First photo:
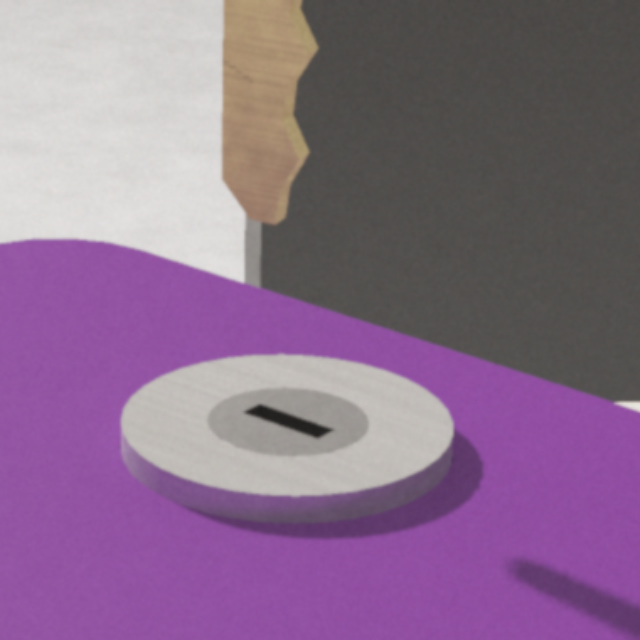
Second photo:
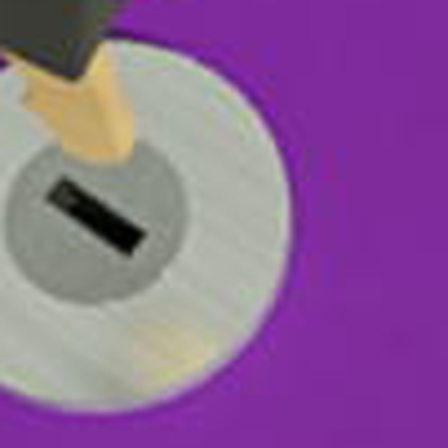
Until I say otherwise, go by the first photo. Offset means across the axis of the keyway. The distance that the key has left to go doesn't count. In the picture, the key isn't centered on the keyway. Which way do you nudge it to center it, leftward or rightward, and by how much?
Rightward, 2.1 mm

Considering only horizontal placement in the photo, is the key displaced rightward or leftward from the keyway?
It's displaced leftward.

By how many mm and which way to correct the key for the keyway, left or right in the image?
2.1 mm right

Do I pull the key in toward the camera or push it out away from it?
Pull it in toward the camera, 1.8 mm.

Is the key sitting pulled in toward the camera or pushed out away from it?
Pushed out away from the camera, 1.8 mm.

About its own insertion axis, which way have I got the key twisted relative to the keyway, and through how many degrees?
Counterclockwise, through 12 degrees.

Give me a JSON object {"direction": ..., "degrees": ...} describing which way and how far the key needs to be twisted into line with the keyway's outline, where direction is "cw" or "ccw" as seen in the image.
{"direction": "cw", "degrees": 12}

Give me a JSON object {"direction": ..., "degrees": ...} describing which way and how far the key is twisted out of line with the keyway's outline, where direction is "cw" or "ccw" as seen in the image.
{"direction": "ccw", "degrees": 12}
